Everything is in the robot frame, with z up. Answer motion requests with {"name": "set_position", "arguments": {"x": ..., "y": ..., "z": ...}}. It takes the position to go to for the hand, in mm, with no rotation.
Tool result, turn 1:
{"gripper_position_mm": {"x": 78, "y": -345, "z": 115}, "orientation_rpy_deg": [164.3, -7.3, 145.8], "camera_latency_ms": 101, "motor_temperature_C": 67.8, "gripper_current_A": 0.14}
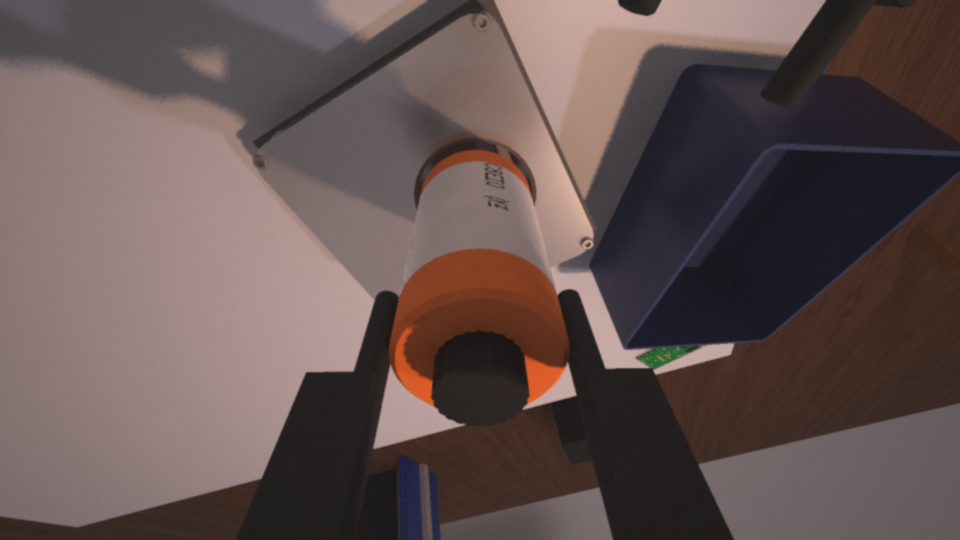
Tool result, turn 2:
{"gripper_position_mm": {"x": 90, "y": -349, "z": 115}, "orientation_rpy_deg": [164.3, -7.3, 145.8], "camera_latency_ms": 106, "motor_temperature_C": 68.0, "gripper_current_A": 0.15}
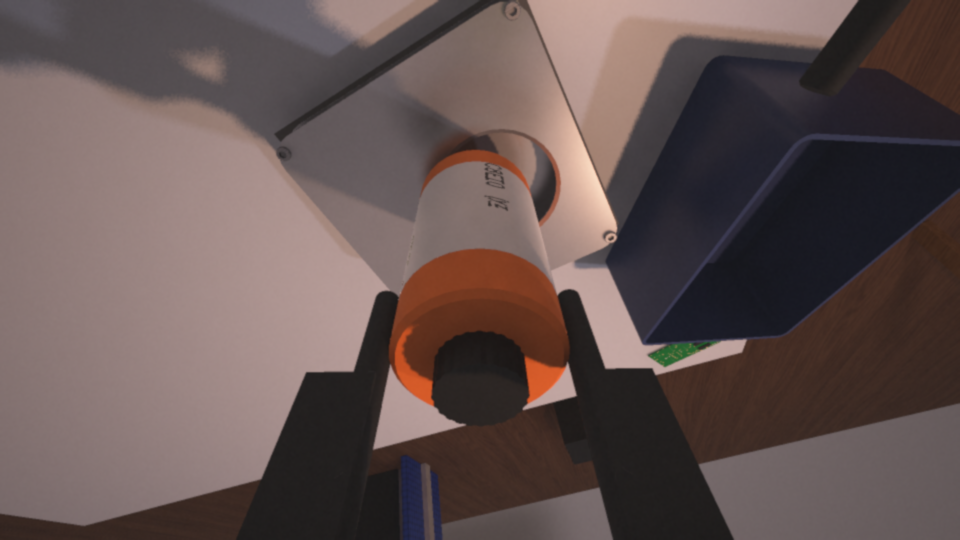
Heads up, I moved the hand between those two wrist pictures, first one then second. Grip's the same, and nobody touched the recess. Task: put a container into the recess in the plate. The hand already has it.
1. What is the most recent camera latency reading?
106 ms
